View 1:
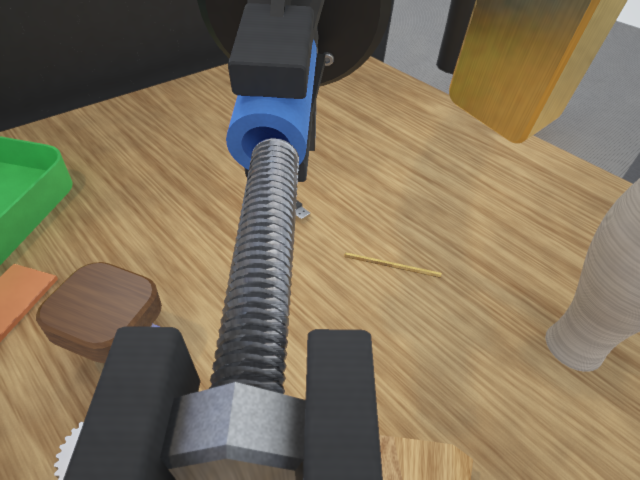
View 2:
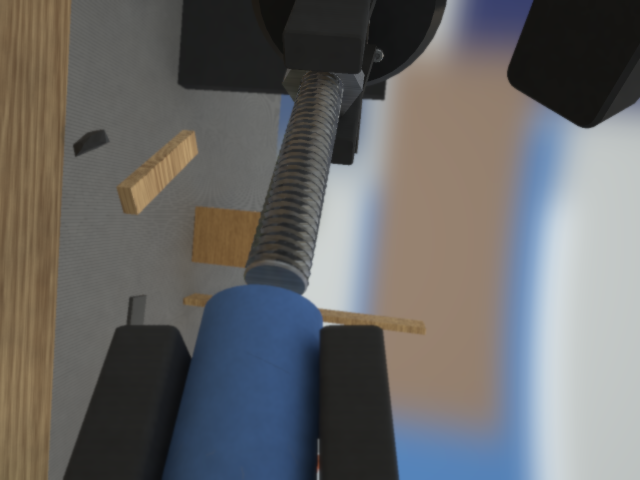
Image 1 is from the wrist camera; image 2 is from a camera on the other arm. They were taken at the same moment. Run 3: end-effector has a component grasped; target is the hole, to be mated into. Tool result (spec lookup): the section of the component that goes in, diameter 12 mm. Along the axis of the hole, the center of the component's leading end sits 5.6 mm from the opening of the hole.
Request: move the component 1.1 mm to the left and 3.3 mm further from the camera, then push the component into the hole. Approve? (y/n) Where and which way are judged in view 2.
No. Swing the component's tail end 5 deg to the left and 4 deg further from the camera, pivoting on its tip. Then make that move, and guide it straight in.
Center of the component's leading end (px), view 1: x=275, y=157
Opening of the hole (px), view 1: x=266, y=146
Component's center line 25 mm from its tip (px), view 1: x=266, y=230
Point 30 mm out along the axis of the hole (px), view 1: x=248, y=239
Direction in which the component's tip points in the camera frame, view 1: [0.01, -0.74, 0.68]
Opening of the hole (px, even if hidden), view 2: x=263, y=319
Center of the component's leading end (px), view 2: x=275, y=283
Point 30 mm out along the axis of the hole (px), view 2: x=280, y=202
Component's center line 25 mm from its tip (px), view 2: x=298, y=186
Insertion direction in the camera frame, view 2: [-0.04, 0.74, -0.67]
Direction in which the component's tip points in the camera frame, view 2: [-0.13, 0.76, -0.63]
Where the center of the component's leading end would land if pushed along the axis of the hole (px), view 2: x=271, y=310
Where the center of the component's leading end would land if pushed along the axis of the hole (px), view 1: x=277, y=142
